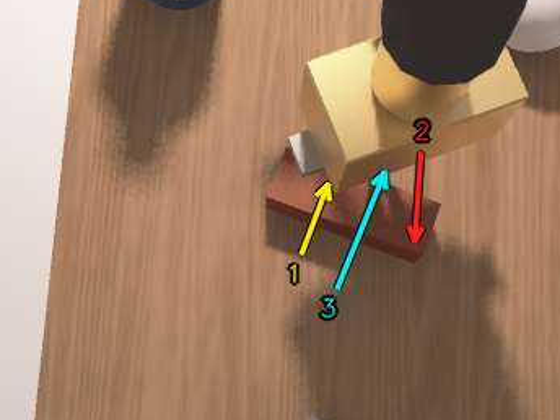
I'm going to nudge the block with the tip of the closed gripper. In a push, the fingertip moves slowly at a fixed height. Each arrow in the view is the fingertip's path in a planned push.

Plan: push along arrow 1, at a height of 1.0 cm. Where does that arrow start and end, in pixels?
From (301, 253) to (327, 184)

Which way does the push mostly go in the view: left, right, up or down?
up

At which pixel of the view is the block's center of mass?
(350, 205)

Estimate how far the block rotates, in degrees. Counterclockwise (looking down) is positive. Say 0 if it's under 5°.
-31
